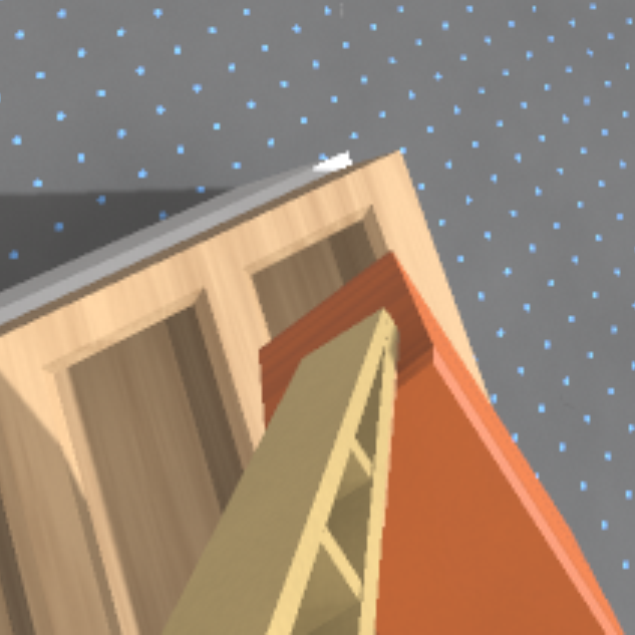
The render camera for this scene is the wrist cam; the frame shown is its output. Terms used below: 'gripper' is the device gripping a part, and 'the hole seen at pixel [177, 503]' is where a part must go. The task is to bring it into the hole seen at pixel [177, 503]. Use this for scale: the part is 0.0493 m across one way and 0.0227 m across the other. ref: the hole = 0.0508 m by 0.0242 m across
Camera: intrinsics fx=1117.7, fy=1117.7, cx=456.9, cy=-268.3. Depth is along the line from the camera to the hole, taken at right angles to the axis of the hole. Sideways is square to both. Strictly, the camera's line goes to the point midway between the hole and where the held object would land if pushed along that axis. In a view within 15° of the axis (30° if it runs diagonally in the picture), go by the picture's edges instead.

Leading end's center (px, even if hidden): (415, 437)
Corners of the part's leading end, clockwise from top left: (267, 348), (388, 256), (558, 523), (443, 622)
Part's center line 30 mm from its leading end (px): (458, 563)
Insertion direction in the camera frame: [-0.53, 0.42, 0.74]
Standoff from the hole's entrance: 37.7 mm
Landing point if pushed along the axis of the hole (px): (305, 428)

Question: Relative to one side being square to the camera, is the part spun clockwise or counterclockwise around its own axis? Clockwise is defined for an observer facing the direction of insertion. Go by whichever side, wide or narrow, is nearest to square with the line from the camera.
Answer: Counterclockwise

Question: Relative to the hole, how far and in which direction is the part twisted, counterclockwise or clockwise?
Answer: It's twisted 16° counterclockwise.

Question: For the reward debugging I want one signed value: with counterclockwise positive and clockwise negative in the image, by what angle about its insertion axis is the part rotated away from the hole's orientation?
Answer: 16°

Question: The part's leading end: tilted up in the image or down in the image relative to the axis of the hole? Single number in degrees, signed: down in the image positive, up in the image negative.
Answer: -25

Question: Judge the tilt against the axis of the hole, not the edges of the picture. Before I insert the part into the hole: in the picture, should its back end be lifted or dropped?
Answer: Lifted

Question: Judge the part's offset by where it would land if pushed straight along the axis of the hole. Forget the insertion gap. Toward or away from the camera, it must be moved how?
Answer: Toward the camera

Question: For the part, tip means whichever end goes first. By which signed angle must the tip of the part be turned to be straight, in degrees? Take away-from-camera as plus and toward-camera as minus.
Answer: -15°
